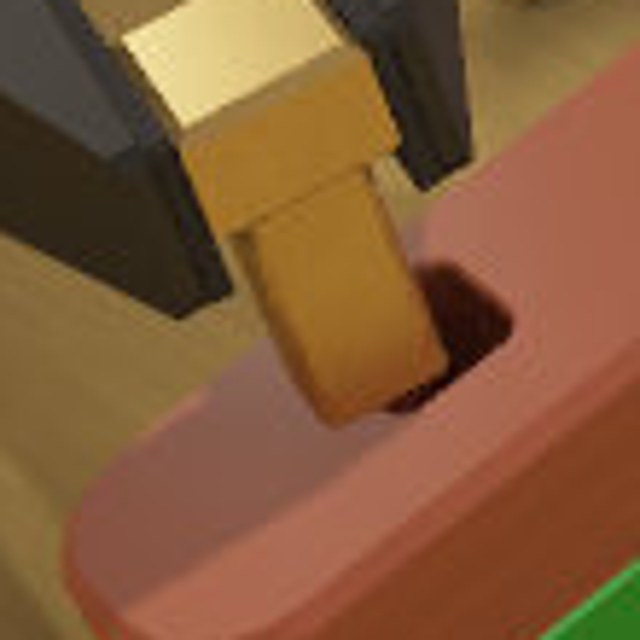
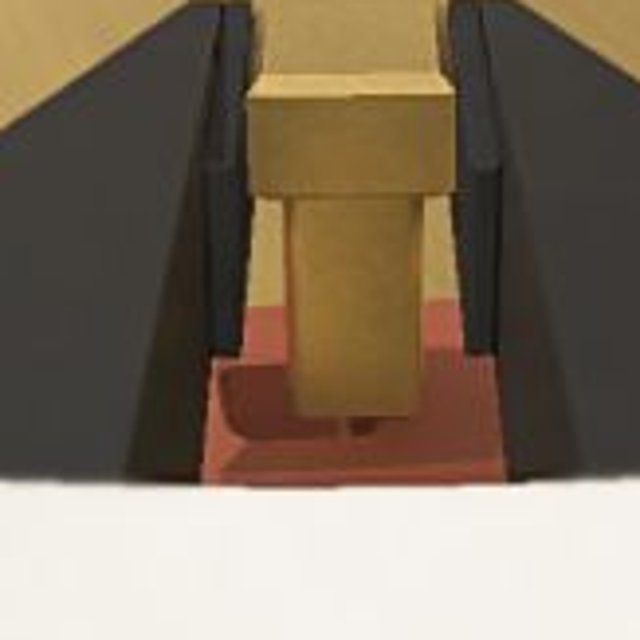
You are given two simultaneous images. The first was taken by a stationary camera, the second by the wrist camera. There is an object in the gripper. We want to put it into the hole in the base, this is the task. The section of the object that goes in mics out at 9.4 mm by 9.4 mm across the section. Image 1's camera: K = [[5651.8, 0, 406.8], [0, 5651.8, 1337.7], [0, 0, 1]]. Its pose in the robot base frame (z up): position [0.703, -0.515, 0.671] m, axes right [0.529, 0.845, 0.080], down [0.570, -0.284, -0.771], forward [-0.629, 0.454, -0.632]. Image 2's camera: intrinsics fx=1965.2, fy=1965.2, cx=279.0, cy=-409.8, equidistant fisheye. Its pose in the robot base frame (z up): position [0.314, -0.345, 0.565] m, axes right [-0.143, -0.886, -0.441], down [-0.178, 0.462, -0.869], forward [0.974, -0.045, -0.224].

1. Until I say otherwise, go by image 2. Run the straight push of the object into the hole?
Not yet. Tilt the object's tail end 4.4° to the right and 2.8° away from the viewer, pivoting on its tip. Roll it 10.0° anticlockwise, as seen from its tail end. Move the object 4.1 mm to the left and 0.9 mm toward the viewer. Then push it straight in.
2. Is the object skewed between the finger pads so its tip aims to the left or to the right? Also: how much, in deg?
0.4° right
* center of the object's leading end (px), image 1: (367, 369)
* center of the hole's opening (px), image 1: (419, 335)
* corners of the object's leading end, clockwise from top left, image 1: (290, 365), (398, 308), (444, 372), (335, 431)
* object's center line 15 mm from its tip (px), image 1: (296, 198)
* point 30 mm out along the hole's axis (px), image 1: (252, 12)
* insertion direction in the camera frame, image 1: [0.35, 0.53, 0.77]
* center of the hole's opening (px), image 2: (296, 395)
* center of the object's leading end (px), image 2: (355, 385)
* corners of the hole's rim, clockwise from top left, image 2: (216, 360), (354, 355), (380, 432), (234, 438)
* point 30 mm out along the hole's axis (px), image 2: (322, 12)
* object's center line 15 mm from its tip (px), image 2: (353, 208)
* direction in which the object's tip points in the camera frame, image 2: [0.03, 0.98, 0.22]
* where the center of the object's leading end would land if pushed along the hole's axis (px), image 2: (354, 392)
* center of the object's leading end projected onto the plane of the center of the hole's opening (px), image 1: (370, 375)
